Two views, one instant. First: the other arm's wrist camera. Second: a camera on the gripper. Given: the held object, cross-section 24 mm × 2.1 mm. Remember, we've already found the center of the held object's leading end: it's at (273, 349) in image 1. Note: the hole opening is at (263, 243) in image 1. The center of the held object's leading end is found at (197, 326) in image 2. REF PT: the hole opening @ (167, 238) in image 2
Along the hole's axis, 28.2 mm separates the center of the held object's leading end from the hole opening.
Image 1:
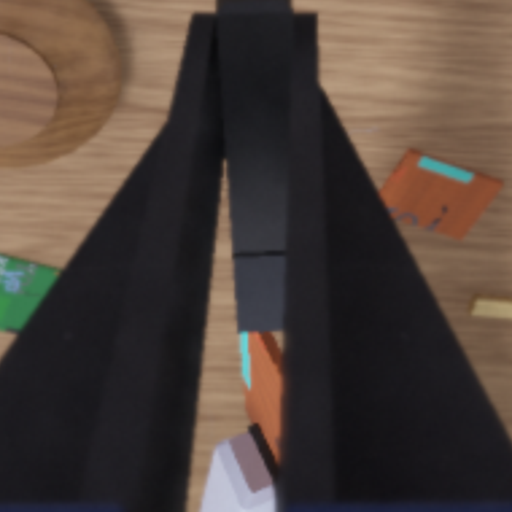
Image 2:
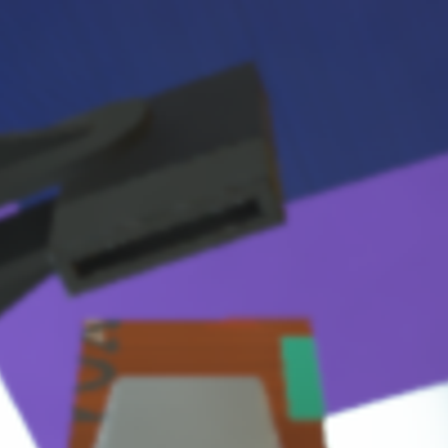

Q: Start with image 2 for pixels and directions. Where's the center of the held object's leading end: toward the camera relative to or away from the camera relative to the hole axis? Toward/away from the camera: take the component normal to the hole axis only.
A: Toward

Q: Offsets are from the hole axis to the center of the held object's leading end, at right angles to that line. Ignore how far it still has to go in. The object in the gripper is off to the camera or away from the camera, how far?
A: To the camera, 2.4 mm.

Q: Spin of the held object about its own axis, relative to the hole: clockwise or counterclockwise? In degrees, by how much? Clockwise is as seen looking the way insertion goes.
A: Clockwise, 21°

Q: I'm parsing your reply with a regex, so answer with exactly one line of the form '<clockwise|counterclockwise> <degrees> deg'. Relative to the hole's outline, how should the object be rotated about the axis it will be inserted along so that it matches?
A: counterclockwise 21 deg

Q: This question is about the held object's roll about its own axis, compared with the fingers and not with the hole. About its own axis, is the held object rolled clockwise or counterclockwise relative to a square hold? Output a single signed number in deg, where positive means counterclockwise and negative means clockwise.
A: 0

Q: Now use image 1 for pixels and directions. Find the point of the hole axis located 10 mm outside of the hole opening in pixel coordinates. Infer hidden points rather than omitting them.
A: (264, 293)

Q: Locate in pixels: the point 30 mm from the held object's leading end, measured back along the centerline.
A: (277, 458)

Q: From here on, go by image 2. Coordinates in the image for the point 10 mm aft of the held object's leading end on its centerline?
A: (198, 371)

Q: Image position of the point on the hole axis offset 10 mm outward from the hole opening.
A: (166, 273)

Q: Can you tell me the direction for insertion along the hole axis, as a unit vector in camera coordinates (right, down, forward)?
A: [-0.04, -0.30, 0.95]

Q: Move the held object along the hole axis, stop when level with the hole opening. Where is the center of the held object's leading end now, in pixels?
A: (196, 220)

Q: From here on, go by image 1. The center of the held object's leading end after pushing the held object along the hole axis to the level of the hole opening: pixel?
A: (269, 220)
